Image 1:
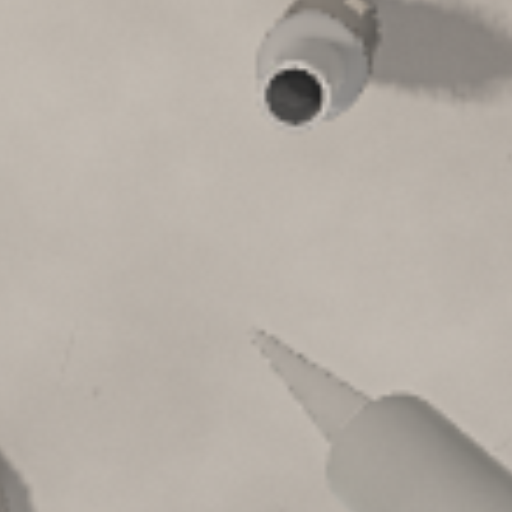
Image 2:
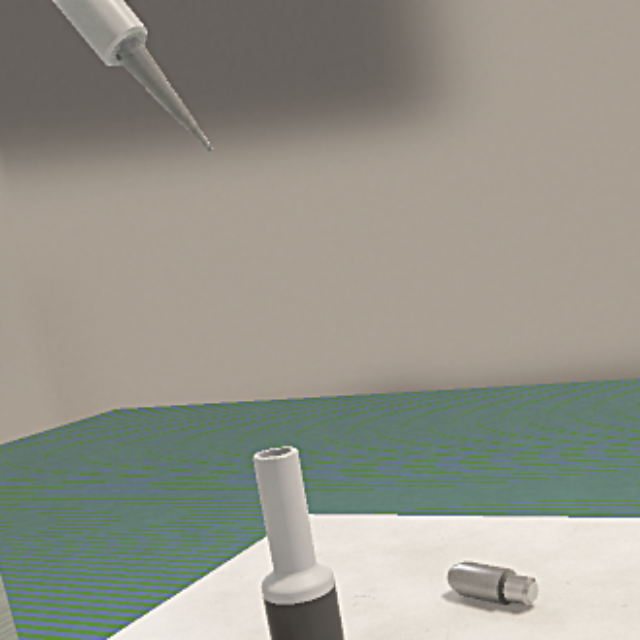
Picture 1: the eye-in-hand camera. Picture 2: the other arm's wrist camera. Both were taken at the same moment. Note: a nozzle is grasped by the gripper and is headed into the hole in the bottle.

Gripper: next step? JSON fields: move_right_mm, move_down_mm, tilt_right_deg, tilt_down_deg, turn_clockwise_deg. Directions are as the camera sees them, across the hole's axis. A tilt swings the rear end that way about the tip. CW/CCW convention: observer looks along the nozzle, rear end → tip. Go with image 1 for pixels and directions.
{"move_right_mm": -1.4, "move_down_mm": -18.8, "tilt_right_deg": -30, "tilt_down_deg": -10, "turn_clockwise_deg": 0}
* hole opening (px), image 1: (294, 96)
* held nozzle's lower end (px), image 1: (254, 333)
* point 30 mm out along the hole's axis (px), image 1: (279, 123)
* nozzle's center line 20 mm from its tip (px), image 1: (323, 396)
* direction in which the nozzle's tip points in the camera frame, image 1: [-0.61, -0.31, 0.73]
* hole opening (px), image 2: (275, 452)
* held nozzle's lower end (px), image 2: (210, 149)
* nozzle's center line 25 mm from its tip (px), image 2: (152, 78)
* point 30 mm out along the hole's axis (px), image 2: (257, 352)
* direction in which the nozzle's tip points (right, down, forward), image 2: [0.63, 0.76, 0.16]
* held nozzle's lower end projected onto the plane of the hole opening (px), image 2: (263, 442)
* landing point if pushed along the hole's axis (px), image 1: (306, 197)
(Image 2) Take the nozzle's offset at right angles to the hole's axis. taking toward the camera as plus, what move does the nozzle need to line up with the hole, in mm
+18.6 mm
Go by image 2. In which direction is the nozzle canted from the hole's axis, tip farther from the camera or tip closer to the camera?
closer
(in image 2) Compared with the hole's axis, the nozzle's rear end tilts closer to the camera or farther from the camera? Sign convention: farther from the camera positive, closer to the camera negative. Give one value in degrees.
9
